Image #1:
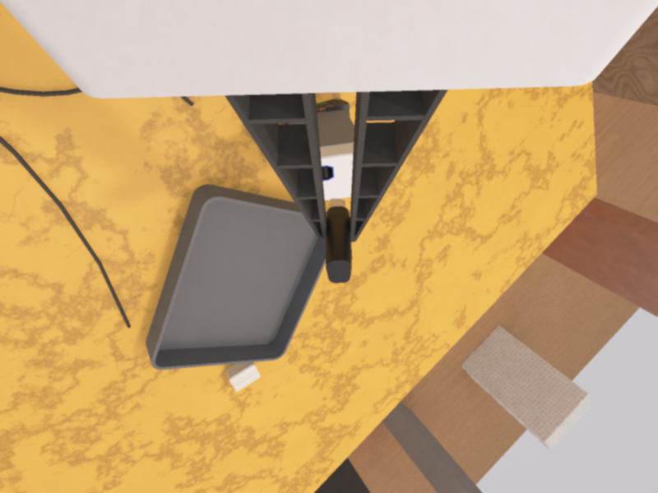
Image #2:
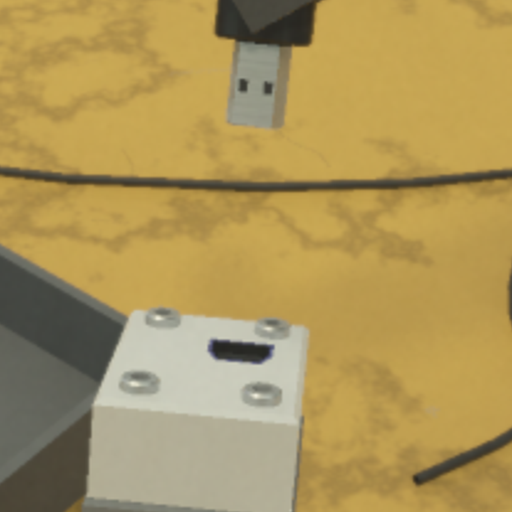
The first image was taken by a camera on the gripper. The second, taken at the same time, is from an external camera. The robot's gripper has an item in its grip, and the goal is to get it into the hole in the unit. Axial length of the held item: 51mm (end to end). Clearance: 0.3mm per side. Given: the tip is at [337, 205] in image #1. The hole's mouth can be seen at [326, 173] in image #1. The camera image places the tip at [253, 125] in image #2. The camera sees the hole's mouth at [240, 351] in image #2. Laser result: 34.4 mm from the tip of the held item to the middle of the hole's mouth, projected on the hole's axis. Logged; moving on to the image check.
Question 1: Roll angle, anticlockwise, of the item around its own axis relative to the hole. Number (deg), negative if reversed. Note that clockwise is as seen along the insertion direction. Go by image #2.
-3

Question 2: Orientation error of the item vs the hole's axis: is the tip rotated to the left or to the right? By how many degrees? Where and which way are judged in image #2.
Left, 1°

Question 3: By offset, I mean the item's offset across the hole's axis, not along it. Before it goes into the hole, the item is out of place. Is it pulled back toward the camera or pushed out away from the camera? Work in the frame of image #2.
Pulled back

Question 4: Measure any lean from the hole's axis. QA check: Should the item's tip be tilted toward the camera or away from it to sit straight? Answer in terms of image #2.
The tip should be tilted 9° away from the camera.

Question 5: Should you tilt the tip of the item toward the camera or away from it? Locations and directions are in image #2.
away
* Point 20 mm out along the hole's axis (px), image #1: [331, 190]
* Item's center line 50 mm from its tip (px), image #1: [339, 270]
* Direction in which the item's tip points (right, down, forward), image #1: [0.01, -0.57, 0.82]
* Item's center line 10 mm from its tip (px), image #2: [261, 56]
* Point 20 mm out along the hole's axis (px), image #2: [251, 221]
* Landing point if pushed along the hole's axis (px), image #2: [234, 353]
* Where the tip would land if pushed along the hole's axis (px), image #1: [327, 174]

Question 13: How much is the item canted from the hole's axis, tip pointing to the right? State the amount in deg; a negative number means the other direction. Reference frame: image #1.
+8

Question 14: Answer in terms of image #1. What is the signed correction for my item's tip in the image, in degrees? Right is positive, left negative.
-8°

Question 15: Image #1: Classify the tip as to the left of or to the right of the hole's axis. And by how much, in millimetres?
Right, 0.8 mm
